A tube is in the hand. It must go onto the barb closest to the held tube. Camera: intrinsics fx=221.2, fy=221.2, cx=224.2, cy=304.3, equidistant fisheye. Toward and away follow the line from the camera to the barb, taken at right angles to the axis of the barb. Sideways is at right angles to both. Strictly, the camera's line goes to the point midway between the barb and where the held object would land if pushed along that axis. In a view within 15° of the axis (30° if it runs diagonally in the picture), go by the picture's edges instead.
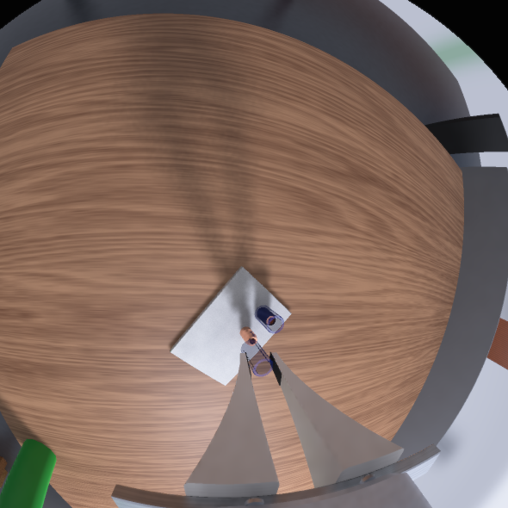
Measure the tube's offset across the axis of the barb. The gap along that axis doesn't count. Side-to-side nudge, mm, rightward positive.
5 mm

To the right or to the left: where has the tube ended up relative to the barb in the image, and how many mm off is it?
To the left, 5 mm

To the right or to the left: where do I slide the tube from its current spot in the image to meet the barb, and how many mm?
To the right, 5 mm
